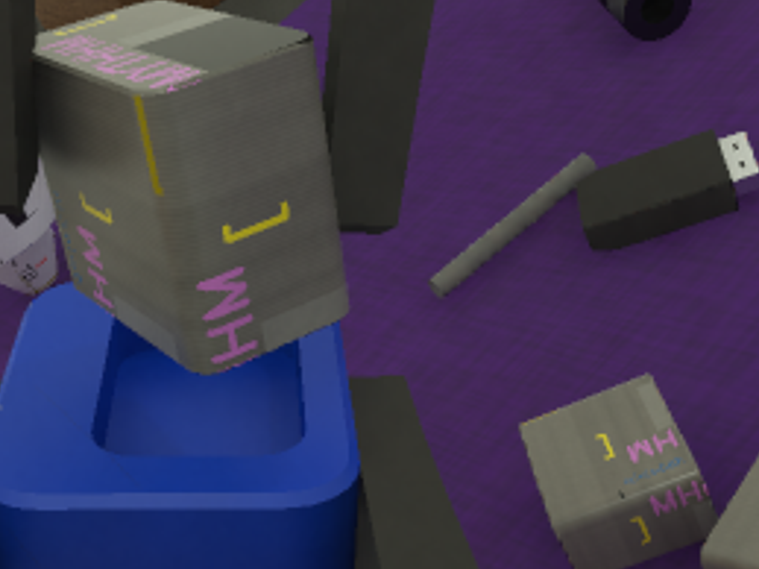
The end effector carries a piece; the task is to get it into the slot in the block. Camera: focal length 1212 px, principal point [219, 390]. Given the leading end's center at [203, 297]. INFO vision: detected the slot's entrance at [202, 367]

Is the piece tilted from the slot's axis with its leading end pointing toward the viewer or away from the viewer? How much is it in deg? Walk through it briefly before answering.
If it were straight, the piece would be seen about 63° from end-on
It's seen about 65° from end-on
Its rear end leans 65 - 63 = 2° away from the viewer, so its leading end points toward the viewer
Answer: toward, 2°
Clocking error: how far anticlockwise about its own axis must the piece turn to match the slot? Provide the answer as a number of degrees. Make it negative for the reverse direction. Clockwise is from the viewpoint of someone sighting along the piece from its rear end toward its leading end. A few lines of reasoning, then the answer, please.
Across its leading end, its midline runs from [127, 329] to [275, 267]
Matched to the slot, that would run from [119, 310] to [288, 284]
So it's rolled about 31° anticlockwise
Answer: -31
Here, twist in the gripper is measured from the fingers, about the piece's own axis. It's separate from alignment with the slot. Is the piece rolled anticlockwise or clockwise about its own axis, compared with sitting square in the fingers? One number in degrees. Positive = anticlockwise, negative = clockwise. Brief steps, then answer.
Across its leading end, its midline runs from [127, 329] to [275, 267]
Square in the fingers, that would run from [119, 310] to [288, 284]
So it's rolled about 31° anticlockwise
Answer: 31
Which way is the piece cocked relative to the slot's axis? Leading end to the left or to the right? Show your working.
Leading end at [203, 297]
20 mm back along its center line: [165, 108]
If it were straight, that would be at [197, 106]
The difference has a component of 32.6 px to the left
At about 10.64 px/mm, that's 32.6 / 10.64 = 3.1 mm
Its rear end leans asin(3.1 / 20) = 9° that way, so its leading end points to the right
Answer: right
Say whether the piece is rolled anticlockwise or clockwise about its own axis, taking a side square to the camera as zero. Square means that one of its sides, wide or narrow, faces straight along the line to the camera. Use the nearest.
anticlockwise
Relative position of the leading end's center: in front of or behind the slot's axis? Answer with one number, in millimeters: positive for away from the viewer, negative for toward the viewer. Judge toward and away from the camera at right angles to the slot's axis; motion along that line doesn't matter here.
-4.4
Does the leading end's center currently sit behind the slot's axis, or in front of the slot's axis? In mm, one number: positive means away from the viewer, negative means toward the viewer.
-4.4
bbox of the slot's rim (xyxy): [86, 294, 308, 457]
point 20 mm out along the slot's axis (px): [196, 195]
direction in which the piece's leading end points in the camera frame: [0.17, 0.85, 0.49]
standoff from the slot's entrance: 10.7 mm
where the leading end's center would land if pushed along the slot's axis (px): [206, 387]
